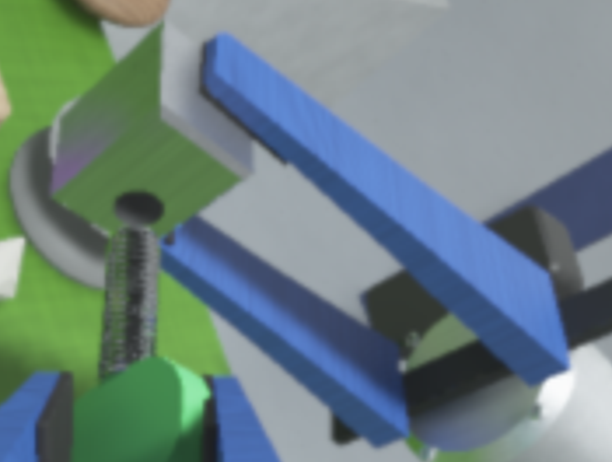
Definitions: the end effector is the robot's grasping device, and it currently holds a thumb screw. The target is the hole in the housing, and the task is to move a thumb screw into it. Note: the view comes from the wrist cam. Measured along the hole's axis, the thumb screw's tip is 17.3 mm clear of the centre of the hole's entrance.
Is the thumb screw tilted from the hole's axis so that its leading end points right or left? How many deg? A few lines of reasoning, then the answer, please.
Leading end at (134, 241)
30 mm back along its center line: (126, 377)
If it were straight, that would be at (126, 377)
The difference has a component of 0.0 px left
At about 5.96 px/mm, that's 0.0 / 5.96 = 0.0 mm
Its back end leans asin(0.0 / 30) = 0° that way
So: 0°
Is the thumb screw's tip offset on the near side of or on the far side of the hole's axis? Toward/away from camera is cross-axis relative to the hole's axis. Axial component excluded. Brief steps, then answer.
Leading end at (134, 241), hole at (138, 208)
Gap along the axis ≈ 17.3 mm
Pushed straight in, it lands at (138, 175)
Its miss has a component of 33.3 px to the near side
Scale that way ≈ 3.55 px/mm
Offset = 33.3 / 3.55 = 9.4 mm
So: near side
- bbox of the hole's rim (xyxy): [112, 190, 164, 226]
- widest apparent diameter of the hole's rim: 52 px
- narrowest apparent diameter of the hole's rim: 36 px
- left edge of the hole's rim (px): (112, 207)
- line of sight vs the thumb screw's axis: 49°
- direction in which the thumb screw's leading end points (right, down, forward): [0.02, -0.84, 0.54]
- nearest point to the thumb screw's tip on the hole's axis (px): (135, 273)
